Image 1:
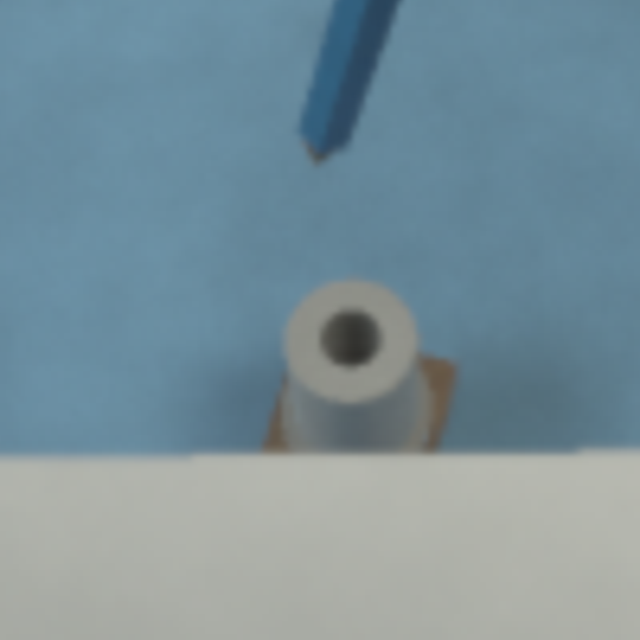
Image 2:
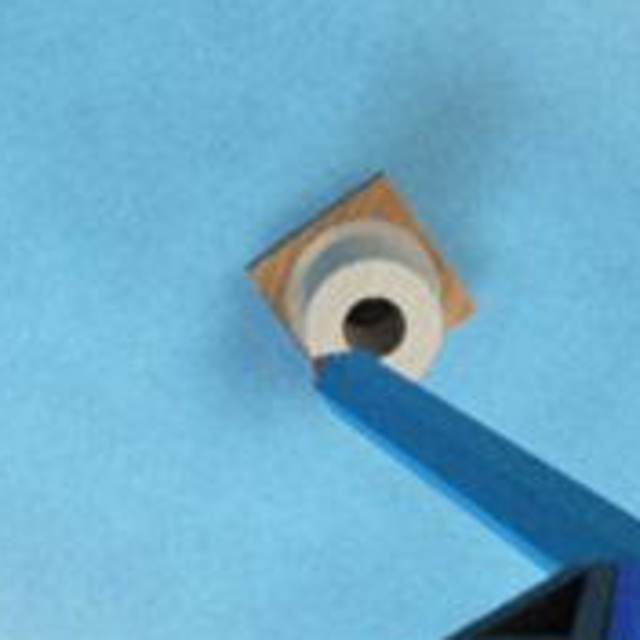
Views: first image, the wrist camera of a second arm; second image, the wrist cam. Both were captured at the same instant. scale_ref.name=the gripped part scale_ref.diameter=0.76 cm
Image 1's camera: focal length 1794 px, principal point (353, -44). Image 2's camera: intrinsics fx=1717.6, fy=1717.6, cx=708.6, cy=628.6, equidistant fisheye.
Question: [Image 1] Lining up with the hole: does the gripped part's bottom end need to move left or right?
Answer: right
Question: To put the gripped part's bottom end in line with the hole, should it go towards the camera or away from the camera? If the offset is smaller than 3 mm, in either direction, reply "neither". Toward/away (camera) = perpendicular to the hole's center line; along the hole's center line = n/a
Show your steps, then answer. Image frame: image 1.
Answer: Image 1: leading end at (314, 162), hole at (351, 338)
Image 2: leading end at (313, 359), hole at (374, 327)
Let g be the gap along the axis, d the offset away from image 1's camera, and s the offset to the right in image 1
s ≈ -2.8 mm
In image 1 it looks 22.6 mm out along the axis: 0.44 g + 0.9 d + 0.01 s = 22.6
In image 2 it looks 1.0 mm out along the axis: 0.21 g - 0.79 d - 0.58 s = 1.0
Solving: g = 32.3 mm, d = 9.4 mm
So: towards
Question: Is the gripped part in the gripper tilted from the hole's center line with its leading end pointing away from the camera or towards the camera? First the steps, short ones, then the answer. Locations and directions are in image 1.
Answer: Leading end at (314, 162)
30 mm back along its center line: (344, 70)
If it were straight, that would be at (301, 28)
The difference has a component of 41.0 px towards the camera
At about 7.06 px/mm, that's 41.0 / 7.06 = 5.8 mm
Its rear end leans asin(5.8 / 30) = 11° that way, so its leading end points away from the camera
So: away
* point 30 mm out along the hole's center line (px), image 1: (342, 233)
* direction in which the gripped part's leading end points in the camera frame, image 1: [-0.13, 0.46, 0.88]
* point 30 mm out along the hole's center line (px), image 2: (392, 378)
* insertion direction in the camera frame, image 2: [-0.25, -0.36, 0.90]
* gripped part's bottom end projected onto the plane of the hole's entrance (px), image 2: (305, 307)
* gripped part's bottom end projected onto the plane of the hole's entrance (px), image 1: (326, 280)
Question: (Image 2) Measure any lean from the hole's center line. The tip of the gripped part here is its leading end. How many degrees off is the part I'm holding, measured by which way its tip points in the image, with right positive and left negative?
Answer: -14°
